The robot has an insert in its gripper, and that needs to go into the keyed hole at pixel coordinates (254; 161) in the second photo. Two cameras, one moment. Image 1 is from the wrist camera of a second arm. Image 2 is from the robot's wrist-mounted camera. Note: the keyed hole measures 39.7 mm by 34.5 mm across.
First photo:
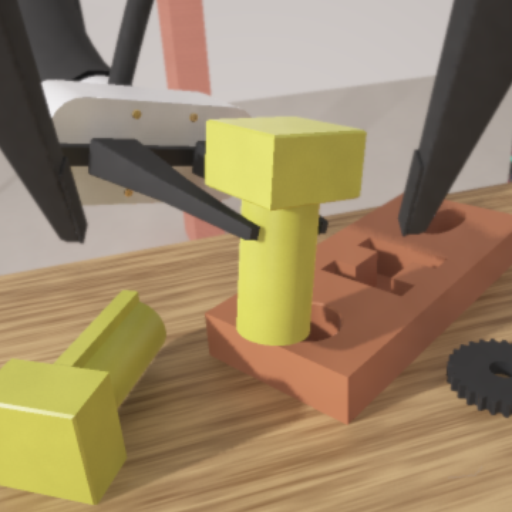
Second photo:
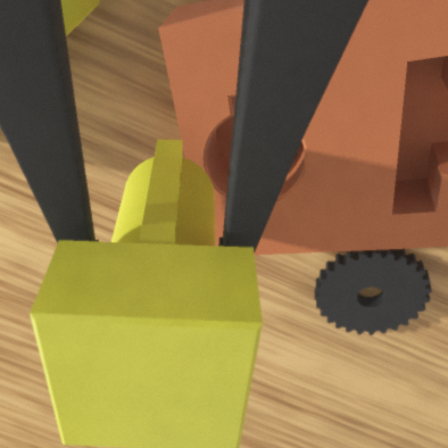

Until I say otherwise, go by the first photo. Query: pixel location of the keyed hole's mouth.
[306, 320]

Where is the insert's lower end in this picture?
[273, 328]

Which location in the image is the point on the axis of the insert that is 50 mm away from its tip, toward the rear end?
[279, 220]

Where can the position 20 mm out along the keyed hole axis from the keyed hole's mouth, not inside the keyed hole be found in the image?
[305, 285]

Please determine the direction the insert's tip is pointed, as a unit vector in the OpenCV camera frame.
[-0.05, 0.94, 0.33]

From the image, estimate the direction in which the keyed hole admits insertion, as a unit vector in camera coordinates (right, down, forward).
[0.06, 0.89, 0.45]

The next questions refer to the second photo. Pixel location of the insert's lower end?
[169, 198]

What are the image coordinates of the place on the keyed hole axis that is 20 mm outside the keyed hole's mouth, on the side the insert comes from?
[248, 190]

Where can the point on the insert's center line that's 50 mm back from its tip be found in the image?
[159, 285]

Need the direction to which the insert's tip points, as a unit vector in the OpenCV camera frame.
[0.05, -0.68, 0.73]

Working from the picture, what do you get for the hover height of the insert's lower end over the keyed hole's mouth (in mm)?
13.1 mm

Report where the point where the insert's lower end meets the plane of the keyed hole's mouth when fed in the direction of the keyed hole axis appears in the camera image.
[177, 180]

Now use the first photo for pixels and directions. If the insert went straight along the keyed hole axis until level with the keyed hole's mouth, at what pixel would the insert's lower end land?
[274, 352]

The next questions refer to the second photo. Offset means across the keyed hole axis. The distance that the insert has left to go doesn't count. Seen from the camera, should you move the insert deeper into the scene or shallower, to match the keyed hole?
Shallower

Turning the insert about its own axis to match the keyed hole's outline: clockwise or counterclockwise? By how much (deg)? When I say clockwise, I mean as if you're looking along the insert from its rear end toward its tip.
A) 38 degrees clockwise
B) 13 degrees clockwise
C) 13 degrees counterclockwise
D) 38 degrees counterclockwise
C

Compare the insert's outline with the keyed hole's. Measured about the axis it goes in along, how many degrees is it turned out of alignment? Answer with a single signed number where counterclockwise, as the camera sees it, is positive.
-13 degrees

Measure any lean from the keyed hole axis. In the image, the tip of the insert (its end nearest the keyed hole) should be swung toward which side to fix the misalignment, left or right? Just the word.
right

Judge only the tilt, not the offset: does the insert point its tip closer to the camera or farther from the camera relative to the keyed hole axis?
Farther

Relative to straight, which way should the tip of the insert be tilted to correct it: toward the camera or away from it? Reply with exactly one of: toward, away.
toward
